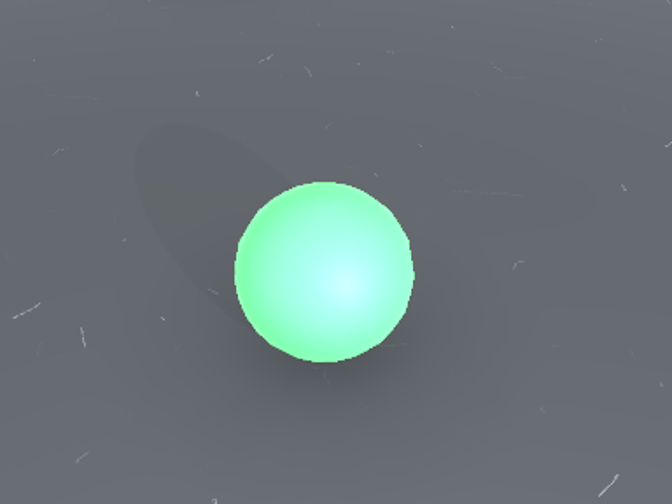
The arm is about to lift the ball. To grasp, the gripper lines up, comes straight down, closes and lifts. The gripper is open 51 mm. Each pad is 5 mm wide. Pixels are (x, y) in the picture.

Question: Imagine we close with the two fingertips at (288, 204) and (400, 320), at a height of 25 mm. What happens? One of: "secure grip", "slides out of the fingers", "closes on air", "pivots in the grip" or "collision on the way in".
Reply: secure grip
